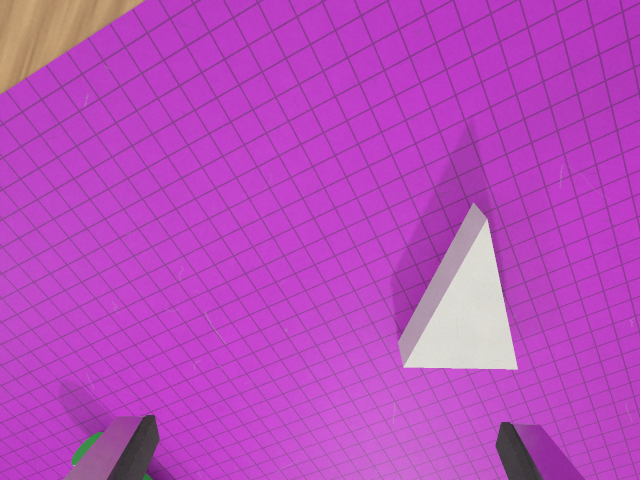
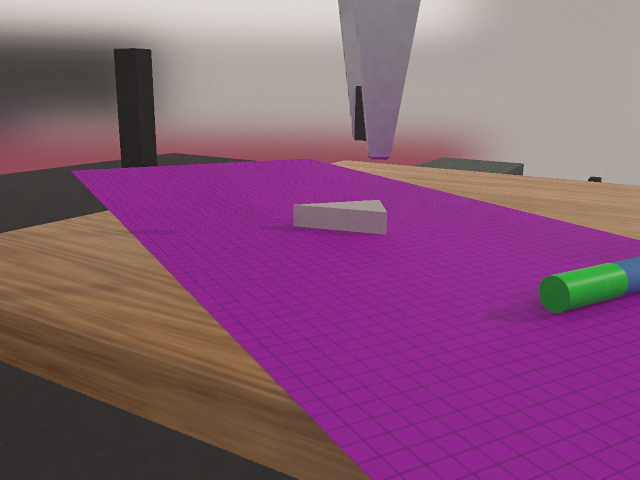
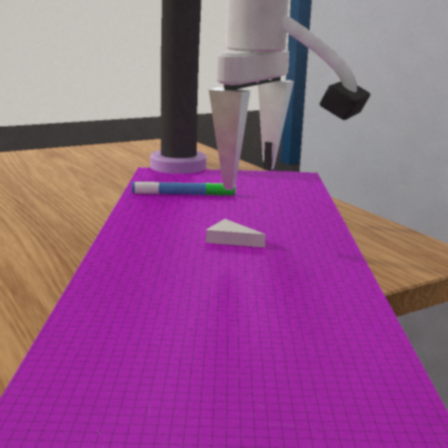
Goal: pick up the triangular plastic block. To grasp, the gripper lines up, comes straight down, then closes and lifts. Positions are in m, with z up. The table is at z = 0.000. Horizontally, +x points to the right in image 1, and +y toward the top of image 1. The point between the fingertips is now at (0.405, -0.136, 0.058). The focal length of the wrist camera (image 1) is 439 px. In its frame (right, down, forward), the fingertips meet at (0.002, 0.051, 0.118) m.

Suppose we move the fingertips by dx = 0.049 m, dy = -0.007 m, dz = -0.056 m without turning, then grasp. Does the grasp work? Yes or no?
Yes
